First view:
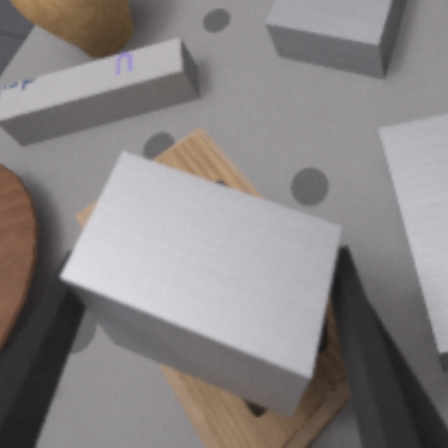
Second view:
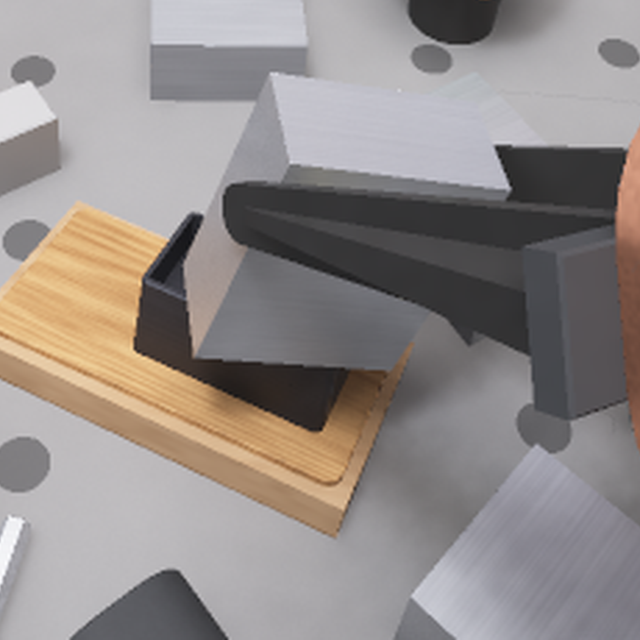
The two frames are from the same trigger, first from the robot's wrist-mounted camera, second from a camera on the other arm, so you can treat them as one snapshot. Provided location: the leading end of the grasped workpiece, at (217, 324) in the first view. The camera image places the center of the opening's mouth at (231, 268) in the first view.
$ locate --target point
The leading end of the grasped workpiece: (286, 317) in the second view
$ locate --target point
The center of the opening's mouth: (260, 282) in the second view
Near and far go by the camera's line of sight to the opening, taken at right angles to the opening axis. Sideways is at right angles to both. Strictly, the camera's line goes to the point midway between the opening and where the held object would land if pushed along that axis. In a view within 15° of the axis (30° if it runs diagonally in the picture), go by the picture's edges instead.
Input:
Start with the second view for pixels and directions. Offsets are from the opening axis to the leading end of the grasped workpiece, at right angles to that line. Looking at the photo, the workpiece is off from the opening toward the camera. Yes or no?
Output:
Yes
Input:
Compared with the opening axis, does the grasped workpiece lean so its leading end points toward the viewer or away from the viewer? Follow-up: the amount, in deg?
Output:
Away, 3.3°
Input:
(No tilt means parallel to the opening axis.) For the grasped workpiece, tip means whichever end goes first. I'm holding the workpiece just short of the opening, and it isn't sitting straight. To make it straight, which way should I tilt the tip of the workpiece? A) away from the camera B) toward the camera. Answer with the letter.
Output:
B
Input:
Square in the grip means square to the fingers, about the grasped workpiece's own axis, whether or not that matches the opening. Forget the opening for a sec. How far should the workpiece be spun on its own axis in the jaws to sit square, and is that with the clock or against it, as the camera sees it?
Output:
19.2 degrees against the clock
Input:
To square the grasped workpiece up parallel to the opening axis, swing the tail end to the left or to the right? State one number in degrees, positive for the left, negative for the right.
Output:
10.7
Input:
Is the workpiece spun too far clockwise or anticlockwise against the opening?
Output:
anticlockwise
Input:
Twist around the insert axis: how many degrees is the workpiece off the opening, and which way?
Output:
32.9°, counterclockwise
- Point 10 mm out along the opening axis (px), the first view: (226, 250)
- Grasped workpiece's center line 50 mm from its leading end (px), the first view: (207, 262)
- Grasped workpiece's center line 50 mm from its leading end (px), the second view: (375, 156)
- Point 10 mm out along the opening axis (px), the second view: (267, 249)
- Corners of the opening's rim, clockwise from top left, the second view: (194, 214), (369, 287), (334, 358), (148, 277)
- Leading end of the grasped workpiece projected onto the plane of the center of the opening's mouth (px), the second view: (282, 333)
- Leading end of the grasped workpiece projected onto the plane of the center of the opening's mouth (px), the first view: (219, 332)
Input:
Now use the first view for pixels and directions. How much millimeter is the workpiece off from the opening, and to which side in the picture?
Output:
7 mm to the left
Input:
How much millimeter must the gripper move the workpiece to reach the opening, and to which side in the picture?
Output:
7 mm to the right
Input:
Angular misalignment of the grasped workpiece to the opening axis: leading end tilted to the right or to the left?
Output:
Left
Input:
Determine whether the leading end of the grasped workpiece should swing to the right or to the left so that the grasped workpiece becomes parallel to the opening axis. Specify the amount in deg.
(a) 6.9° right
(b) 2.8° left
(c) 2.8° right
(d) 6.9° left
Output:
c
